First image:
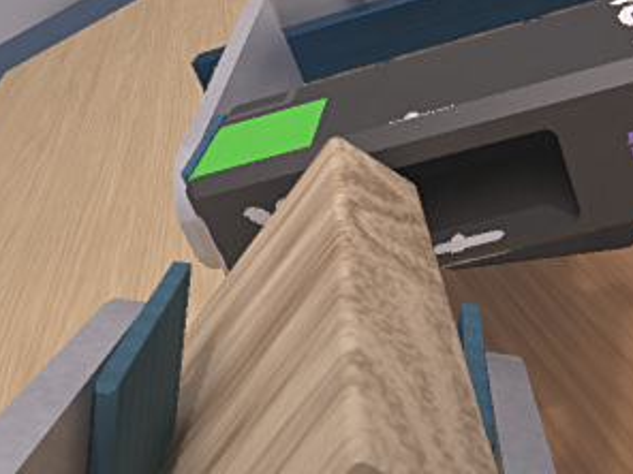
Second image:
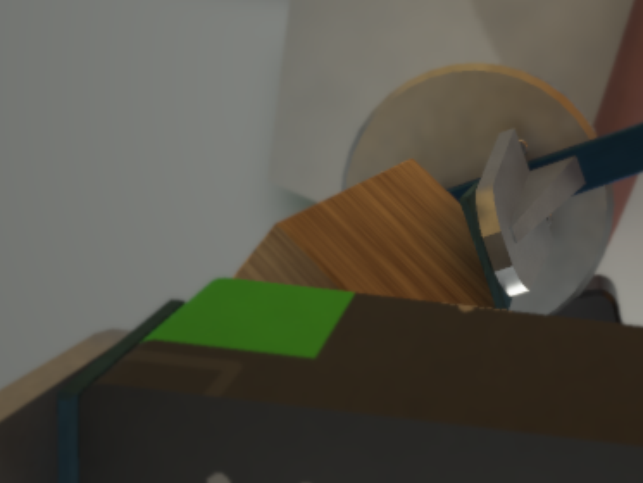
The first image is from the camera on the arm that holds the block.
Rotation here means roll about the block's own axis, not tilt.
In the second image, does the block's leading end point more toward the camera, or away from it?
toward

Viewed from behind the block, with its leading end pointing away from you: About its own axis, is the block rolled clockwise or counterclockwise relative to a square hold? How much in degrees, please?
29° clockwise

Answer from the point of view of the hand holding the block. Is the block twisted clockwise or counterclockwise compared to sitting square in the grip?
clockwise

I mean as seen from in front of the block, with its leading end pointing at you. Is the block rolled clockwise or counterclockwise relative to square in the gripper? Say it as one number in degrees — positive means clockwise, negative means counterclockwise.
-29
